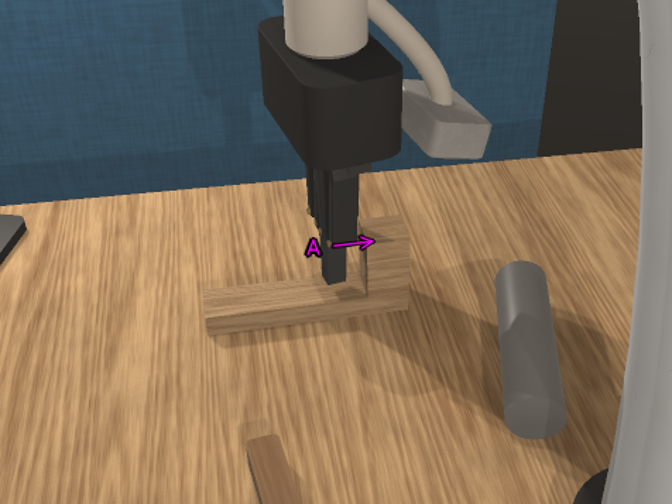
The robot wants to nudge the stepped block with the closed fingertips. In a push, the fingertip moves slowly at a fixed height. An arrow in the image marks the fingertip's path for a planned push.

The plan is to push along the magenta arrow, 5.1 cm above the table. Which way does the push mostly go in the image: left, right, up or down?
right

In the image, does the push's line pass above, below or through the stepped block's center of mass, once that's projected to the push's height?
Through it

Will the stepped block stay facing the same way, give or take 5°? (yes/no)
yes
